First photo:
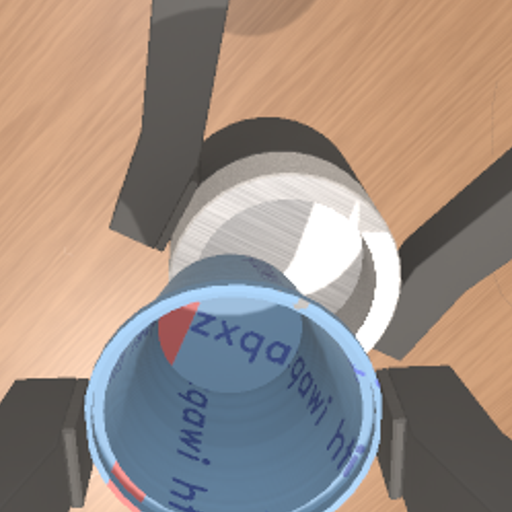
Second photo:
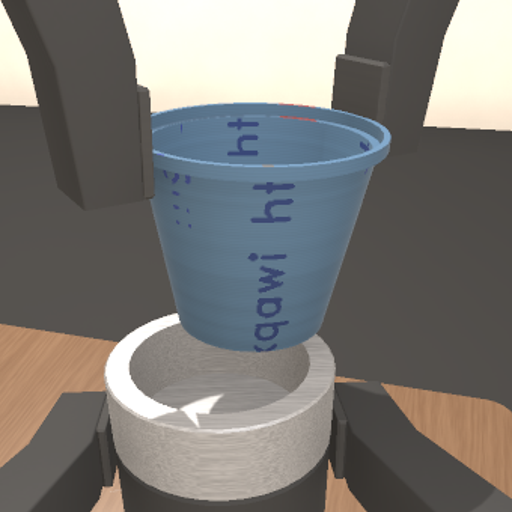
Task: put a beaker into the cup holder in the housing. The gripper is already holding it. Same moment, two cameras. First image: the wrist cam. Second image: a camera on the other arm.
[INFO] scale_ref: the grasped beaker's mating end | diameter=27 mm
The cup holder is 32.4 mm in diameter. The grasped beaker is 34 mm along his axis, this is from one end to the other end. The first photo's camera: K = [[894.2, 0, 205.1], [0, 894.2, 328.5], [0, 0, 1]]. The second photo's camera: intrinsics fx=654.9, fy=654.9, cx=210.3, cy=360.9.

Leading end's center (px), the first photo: [229, 327]
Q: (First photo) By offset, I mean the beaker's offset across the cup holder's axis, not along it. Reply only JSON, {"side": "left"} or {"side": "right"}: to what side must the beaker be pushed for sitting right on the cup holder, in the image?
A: {"side": "right"}
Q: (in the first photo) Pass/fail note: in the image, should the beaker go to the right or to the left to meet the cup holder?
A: To the right
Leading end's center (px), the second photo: [250, 314]
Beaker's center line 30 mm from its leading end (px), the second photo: [256, 153]
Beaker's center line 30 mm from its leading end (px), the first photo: [232, 411]
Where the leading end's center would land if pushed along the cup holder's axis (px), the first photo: [228, 317]
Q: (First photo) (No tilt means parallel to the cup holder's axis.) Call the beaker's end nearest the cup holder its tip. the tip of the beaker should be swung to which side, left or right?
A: left
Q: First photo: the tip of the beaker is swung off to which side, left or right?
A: right
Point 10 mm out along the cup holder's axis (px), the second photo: [217, 310]
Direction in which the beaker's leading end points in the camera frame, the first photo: [0.01, -0.41, 0.91]
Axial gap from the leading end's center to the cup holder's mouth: 0.39 cm
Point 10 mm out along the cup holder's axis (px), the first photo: [290, 310]
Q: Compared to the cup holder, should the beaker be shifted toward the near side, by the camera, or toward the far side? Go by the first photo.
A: Toward the near side, 3.9 mm.
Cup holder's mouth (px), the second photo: [219, 359]
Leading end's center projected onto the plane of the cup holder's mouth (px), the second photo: [250, 332]
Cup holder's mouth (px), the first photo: [284, 287]
